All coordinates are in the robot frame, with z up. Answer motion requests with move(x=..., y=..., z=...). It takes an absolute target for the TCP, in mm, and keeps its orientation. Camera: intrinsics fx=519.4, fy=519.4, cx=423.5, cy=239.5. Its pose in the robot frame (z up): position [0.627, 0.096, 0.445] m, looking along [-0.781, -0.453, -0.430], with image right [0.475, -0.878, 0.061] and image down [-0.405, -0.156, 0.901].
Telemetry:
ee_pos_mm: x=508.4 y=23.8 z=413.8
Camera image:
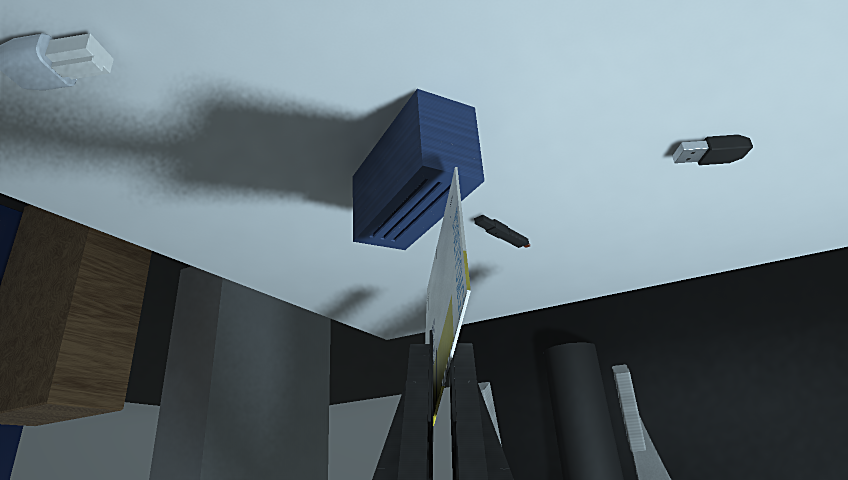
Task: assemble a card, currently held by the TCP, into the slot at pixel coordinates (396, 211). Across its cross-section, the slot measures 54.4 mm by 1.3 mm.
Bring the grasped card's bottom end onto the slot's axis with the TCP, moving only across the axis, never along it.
move(x=488.2, y=32.6, z=413.8)
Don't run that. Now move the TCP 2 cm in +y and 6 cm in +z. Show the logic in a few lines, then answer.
Now at x=508.4 y=23.8 z=413.8
Move by x=0.0 y=20.0 z=60.0
x: 508.4 + 0.0 = 508.4
y: 23.8 + 20.0 = 43.8
z: 413.8 + 60.0 = 473.8
=> move(x=508.4, y=43.8, z=473.8)
